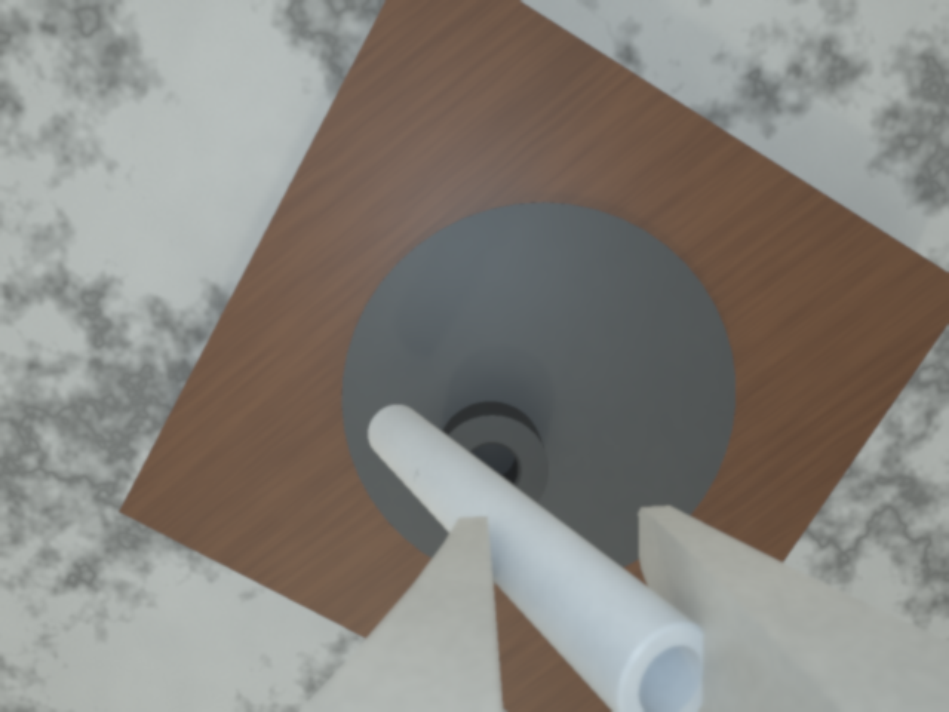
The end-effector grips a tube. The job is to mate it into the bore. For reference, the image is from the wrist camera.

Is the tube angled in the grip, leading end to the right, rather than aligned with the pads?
No

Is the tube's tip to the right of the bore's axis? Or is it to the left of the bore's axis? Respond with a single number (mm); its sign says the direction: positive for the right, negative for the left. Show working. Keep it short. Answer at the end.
Leading end at (395, 431), bore at (491, 471)
Gap along the axis ≈ 4.8 mm
Pushed straight in, it lands at (397, 424)
Its miss has a component of 98.5 px to the left
Scale that way ≈ 5.19 px/mm
Offset = 98.5 / 5.19 = 19.0 mm
So: -19.0

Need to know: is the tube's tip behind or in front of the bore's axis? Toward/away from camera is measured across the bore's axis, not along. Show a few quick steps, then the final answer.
Leading end at (395, 431), bore at (491, 471)
Gap along the axis ≈ 4.8 mm
Pushed straight in, it lands at (397, 424)
Its miss has a component of 36.0 px toward the viewer
Scale that way ≈ 5.0 px/mm
Offset = 36.0 / 5.0 = 7.2 mm
So: In front

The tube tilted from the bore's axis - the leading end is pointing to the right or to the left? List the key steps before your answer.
Leading end at (395, 431)
50 mm back along its center line: (516, 541)
If it were straight, that would be at (349, 551)
The difference has a component of 164.1 px to the right
At about 8.53 px/mm, that's 164.1 / 8.53 = 19.2 mm
Its rear end leans asin(19.2 / 50) = 23° that way, so its leading end points to the left
So: Left

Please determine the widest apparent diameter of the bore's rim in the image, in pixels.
54

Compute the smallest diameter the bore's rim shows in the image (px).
51

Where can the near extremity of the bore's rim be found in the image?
(494, 445)

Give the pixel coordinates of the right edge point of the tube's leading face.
(421, 431)

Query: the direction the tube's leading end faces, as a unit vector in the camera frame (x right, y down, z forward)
[-0.40, -0.17, 0.90]

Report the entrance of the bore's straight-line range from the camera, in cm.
13.8 cm

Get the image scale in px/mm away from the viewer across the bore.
4.9
